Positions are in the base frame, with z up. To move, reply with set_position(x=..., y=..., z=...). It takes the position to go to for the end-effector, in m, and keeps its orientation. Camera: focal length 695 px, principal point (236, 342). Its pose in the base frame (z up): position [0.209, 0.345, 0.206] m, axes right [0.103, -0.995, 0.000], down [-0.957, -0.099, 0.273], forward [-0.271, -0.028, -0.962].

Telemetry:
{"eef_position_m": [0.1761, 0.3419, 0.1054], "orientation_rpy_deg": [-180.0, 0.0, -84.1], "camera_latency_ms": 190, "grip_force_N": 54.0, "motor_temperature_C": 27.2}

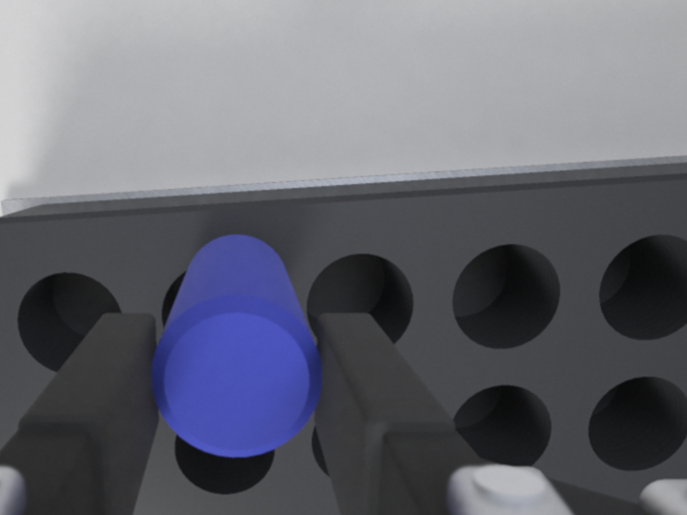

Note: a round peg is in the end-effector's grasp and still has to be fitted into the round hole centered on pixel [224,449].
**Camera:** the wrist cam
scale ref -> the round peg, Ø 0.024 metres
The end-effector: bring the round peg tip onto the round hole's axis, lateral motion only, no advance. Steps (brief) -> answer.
Now at [0.1761, 0.3419, 0.1054]
Move by [-0.0438, -0.0014, 0.0000]
x: 0.1761 - 0.0438 = 0.1323
y: 0.3419 - 0.0014 = 0.3405
z: 0.1054 + 0.0000 = 0.1054
=> set_position(x=0.1323, y=0.3405, z=0.1054)
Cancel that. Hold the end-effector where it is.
set_position(x=0.1761, y=0.3419, z=0.1054)
